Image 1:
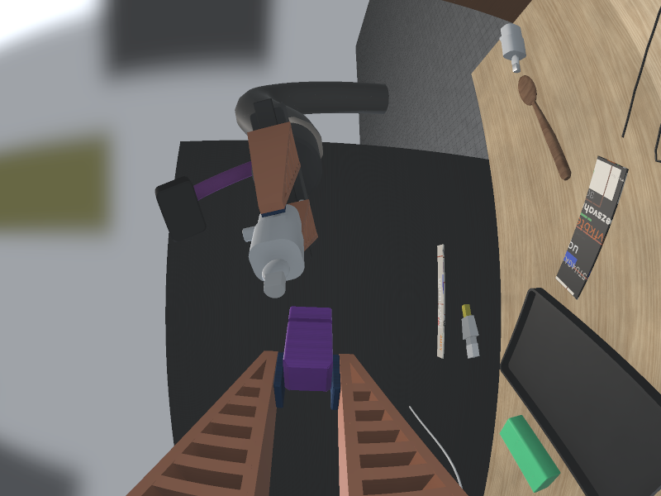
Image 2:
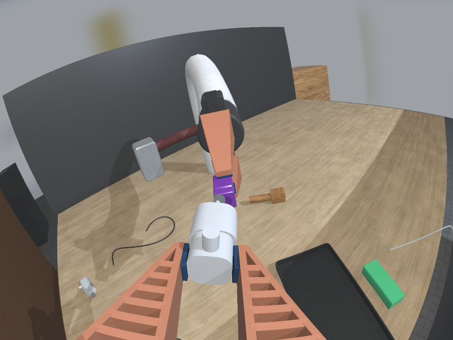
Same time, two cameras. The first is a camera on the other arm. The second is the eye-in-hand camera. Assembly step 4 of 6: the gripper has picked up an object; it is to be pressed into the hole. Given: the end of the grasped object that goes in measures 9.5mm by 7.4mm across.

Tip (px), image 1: (274, 290)
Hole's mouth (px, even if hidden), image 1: (310, 322)
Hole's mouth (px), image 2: (225, 201)
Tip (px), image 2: (218, 199)
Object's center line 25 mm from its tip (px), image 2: (215, 224)
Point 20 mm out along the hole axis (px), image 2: (227, 219)
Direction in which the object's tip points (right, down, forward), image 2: [0.04, -0.47, 0.88]
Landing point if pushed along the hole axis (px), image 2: (217, 185)
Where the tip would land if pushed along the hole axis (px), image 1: (268, 314)
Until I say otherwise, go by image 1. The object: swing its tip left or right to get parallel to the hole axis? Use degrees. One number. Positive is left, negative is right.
5
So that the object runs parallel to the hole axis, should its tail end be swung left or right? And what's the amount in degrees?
Right, 5°
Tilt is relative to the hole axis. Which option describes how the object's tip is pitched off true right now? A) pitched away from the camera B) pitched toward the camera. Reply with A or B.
A
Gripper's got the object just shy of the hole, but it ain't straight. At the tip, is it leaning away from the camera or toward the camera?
Away
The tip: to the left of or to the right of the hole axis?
Left
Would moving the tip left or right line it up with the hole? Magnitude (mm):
Right, 16.4 mm
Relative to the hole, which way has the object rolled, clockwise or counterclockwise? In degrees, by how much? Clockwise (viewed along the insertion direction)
Clockwise, 14°
